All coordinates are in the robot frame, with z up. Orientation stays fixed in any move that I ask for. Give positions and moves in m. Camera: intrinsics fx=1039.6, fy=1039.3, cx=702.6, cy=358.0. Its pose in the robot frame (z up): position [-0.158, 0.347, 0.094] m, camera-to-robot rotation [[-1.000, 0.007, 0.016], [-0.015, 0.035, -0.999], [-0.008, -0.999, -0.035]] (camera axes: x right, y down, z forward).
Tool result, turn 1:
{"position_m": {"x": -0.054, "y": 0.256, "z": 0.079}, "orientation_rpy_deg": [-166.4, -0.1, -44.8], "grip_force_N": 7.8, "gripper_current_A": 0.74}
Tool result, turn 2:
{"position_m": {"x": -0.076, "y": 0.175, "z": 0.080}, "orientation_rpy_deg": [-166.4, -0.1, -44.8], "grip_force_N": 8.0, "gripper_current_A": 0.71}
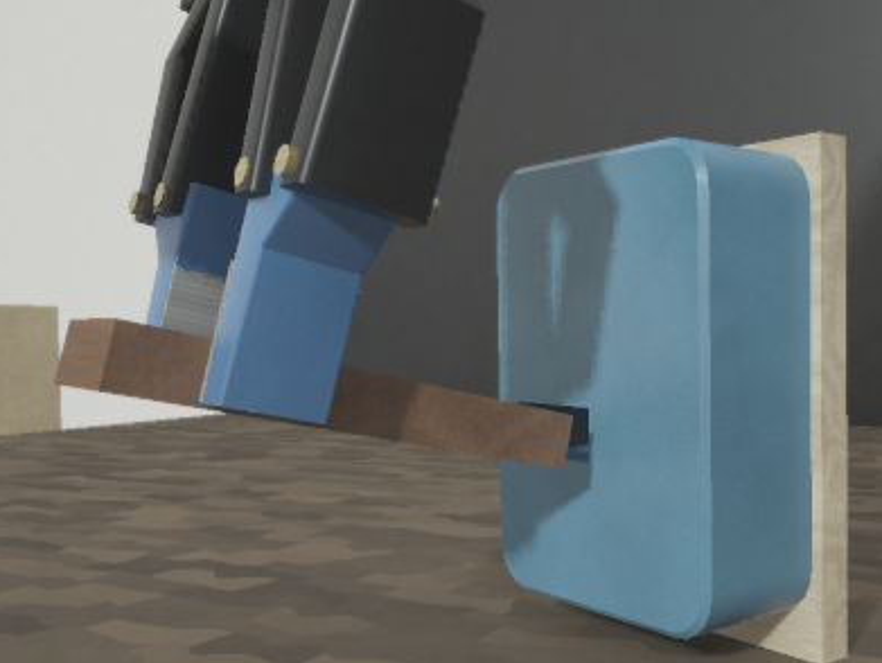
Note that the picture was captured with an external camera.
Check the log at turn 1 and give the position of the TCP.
{"x": -0.054, "y": 0.256, "z": 0.079}
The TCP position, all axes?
{"x": -0.076, "y": 0.175, "z": 0.080}
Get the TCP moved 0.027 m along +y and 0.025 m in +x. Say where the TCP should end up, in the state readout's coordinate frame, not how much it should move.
{"x": -0.051, "y": 0.202, "z": 0.080}
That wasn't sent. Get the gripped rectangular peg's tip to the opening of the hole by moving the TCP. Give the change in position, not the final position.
{"x": -0.002, "y": -0.012, "z": 0.000}
